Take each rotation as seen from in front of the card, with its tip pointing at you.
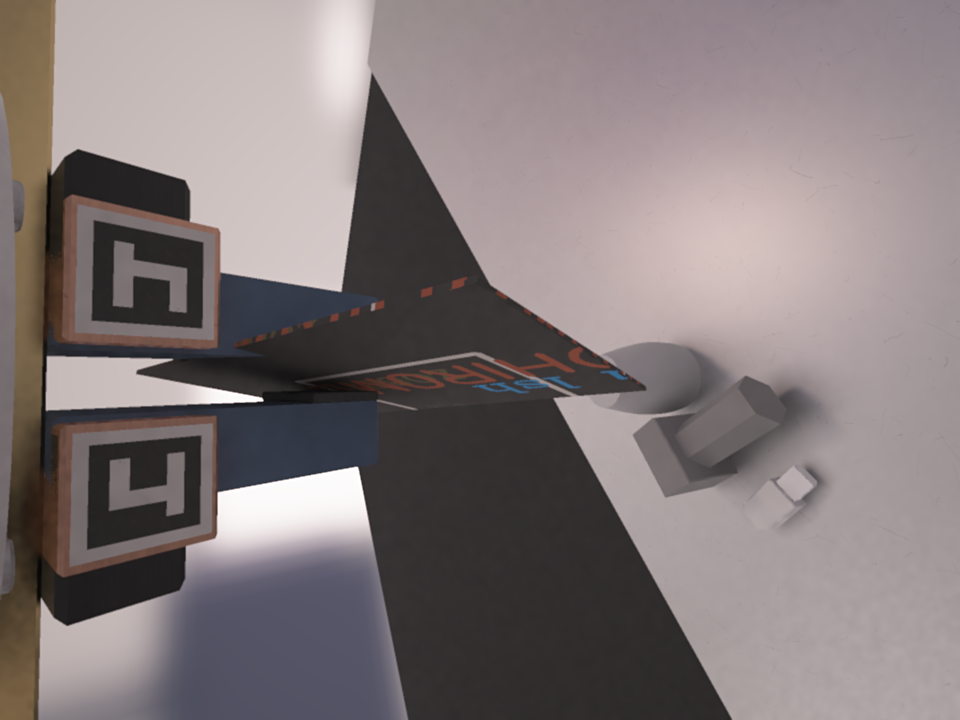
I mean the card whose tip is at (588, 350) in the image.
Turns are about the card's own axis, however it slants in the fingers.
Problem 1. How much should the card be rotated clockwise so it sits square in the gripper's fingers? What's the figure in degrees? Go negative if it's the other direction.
-13
